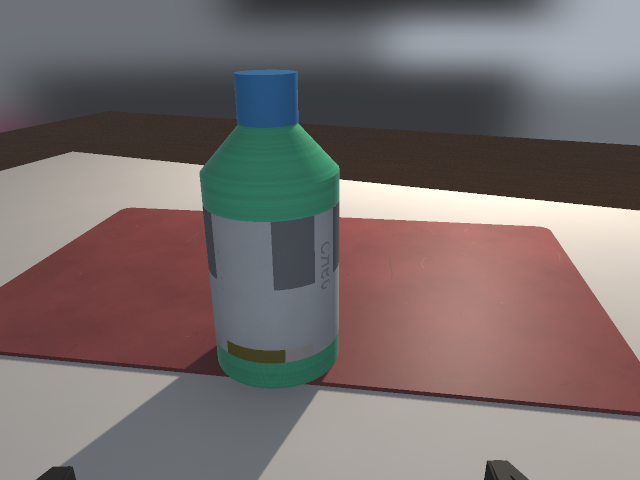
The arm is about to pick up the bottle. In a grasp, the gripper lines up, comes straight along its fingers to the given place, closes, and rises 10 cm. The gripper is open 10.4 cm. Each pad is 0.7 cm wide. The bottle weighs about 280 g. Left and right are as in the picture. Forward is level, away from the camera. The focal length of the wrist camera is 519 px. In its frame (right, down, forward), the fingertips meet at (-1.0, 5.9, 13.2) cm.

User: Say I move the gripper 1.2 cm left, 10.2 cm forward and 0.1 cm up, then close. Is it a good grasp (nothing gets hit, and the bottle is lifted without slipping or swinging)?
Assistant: No.

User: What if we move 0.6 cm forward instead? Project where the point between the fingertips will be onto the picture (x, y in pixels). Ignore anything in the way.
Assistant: (282, 454)

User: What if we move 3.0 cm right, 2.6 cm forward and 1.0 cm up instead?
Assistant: (389, 376)

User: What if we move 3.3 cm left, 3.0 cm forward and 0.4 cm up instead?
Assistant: (179, 385)

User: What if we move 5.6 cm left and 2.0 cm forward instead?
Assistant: (94, 418)

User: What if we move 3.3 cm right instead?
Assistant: (412, 472)

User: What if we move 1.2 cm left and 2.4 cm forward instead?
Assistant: (245, 410)
